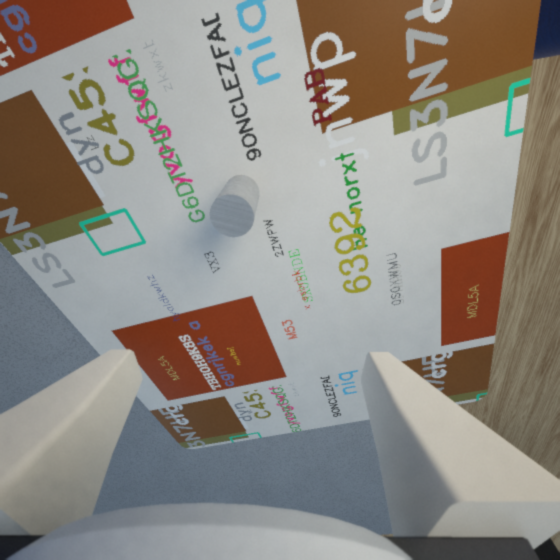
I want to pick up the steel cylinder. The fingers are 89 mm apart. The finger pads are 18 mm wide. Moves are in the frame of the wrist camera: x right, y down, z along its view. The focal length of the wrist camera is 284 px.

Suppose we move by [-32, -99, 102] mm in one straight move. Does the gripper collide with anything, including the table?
No.

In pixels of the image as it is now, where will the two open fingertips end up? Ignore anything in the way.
[163, 192] and [281, 193]

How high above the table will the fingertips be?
7 mm
